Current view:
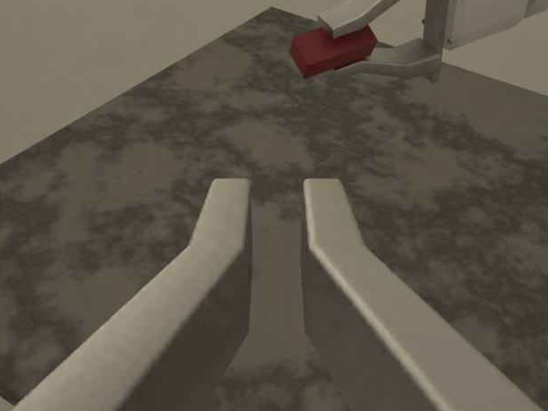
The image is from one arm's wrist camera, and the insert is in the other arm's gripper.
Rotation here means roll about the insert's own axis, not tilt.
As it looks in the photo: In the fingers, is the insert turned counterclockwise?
no
